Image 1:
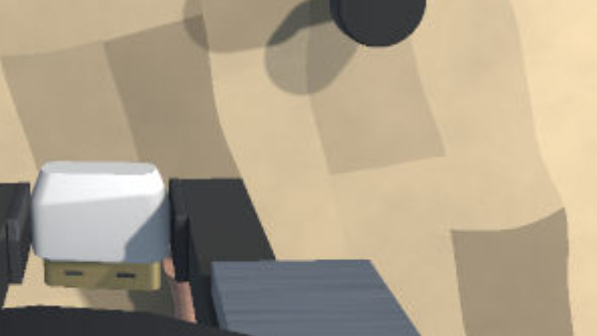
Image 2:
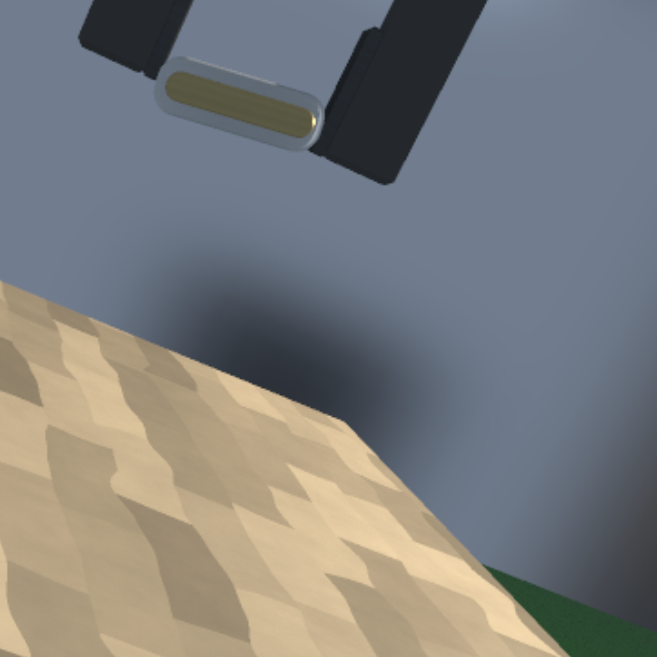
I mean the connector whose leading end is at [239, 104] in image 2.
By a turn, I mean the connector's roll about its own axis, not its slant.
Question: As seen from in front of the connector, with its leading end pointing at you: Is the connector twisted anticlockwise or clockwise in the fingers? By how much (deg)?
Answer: anticlockwise, 8°

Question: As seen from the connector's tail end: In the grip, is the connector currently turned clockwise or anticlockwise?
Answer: clockwise

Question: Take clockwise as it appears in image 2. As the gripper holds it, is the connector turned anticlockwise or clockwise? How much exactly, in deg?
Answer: anticlockwise, 8°

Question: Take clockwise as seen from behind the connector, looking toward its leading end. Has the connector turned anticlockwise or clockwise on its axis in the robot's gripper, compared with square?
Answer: clockwise
